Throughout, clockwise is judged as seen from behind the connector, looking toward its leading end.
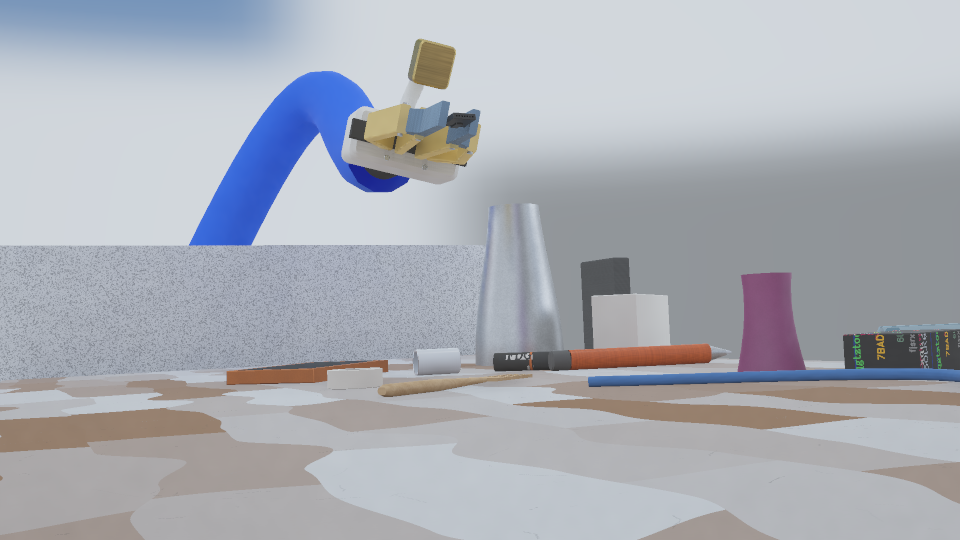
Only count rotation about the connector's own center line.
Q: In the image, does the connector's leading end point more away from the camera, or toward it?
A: toward

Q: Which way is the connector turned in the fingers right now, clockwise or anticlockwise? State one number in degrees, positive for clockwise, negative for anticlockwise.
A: +11

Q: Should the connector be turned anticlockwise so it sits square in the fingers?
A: yes
